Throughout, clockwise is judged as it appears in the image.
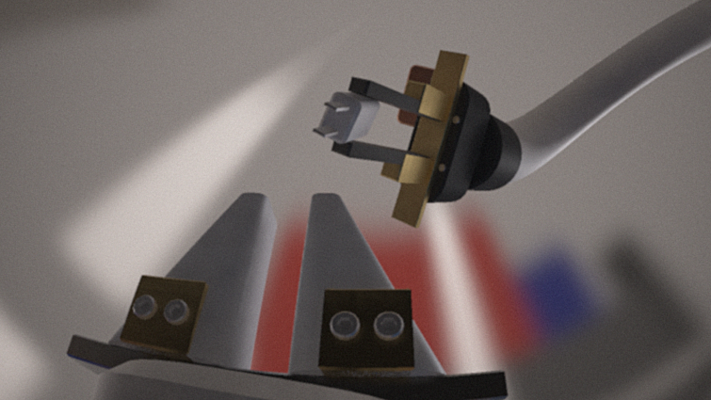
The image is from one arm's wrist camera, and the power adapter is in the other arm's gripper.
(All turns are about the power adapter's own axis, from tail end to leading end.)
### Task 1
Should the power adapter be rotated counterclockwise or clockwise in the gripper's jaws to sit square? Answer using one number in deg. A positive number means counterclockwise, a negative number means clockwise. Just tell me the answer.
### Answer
+11.1

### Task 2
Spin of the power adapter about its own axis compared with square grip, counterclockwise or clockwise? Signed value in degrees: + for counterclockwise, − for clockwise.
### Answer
-11.1
